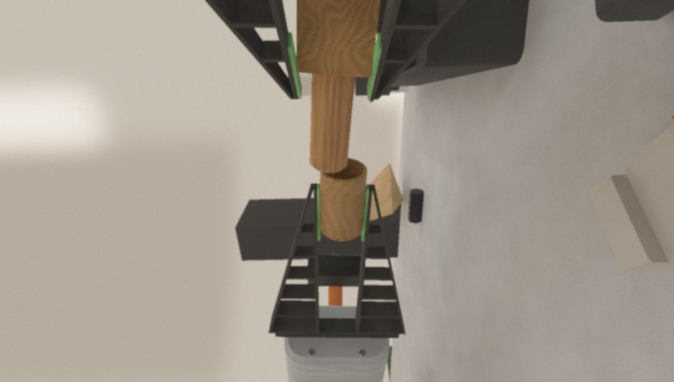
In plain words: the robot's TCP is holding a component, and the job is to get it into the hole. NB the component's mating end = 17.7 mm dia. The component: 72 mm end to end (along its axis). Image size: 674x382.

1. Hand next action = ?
Swing the component's tail end 2.4 degrees left and 3.5 degrees closer to the camera, pivoting on its tip. Move the component 7.3 mm right and 4.2 mm farther from the camera. Then guide it straight in.
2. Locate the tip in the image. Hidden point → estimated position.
x=328, y=166
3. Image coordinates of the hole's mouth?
x=343, y=168
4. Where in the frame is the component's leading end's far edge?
x=328, y=160
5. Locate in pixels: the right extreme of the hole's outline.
x=364, y=168
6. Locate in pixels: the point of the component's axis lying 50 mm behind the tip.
x=335, y=52
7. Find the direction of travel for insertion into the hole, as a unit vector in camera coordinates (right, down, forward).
[-0.02, 0.83, 0.56]
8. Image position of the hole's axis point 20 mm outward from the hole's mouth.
x=345, y=130
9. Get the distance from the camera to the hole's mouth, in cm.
16.0 cm
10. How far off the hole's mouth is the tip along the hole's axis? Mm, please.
3.3 mm
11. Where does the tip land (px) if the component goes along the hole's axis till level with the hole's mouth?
x=328, y=172
